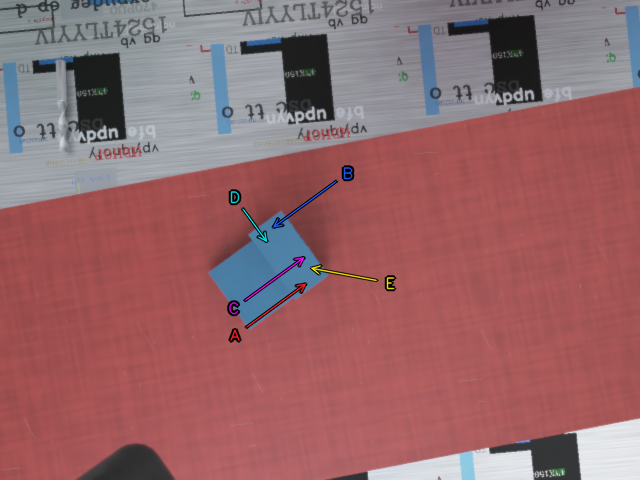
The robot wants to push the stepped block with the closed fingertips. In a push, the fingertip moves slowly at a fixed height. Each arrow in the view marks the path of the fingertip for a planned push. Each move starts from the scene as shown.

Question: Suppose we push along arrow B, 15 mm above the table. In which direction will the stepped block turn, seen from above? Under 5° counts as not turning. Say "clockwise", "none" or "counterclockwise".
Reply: counterclockwise

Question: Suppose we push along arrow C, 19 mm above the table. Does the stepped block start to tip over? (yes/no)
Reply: no
